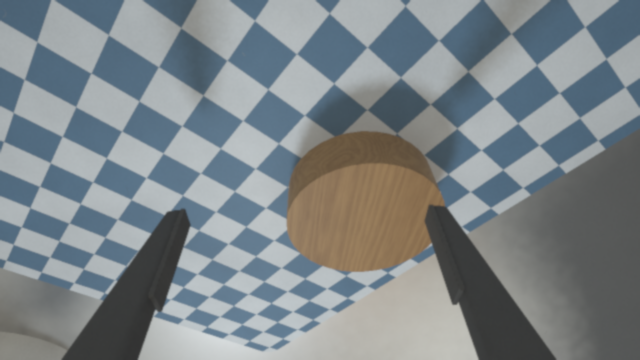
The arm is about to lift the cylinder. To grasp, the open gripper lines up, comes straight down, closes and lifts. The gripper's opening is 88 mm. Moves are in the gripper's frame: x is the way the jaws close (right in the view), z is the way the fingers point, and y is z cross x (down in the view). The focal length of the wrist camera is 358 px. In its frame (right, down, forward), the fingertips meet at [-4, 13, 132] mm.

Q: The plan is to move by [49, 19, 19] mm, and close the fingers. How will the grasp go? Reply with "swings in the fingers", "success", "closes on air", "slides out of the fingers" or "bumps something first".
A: bumps something first
